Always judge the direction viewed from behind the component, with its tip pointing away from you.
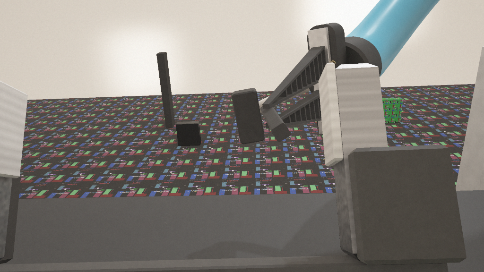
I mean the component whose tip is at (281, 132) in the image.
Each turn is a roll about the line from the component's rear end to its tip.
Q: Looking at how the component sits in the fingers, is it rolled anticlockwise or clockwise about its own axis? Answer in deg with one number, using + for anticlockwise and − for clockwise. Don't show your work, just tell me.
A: -24

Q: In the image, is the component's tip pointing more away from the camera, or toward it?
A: toward
